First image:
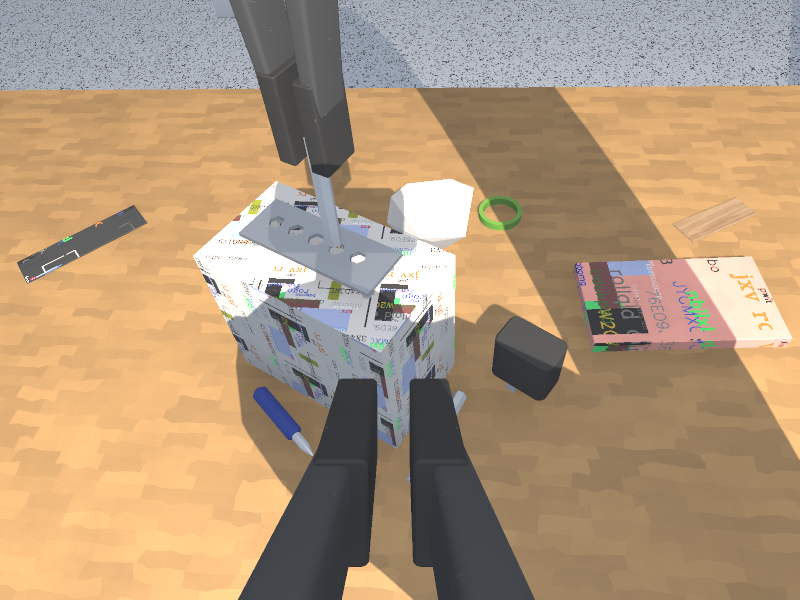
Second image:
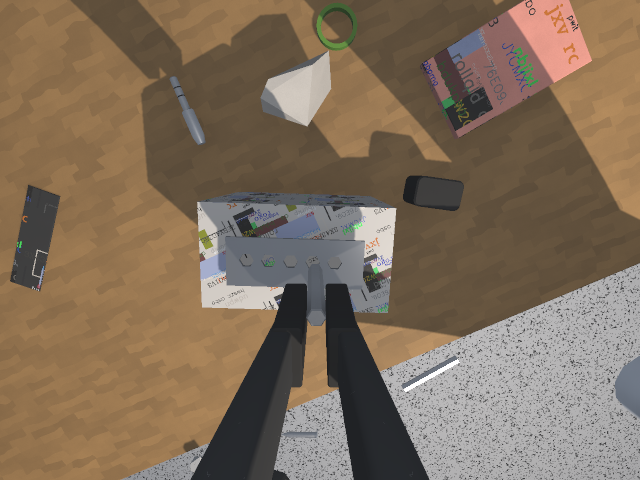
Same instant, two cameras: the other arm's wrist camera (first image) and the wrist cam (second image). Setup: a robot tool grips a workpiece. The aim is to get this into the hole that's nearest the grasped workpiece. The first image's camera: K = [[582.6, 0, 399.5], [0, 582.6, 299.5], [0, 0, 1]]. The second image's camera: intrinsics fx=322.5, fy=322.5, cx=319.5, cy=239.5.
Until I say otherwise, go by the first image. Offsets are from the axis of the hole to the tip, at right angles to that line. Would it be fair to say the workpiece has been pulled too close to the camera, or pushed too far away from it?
pulled
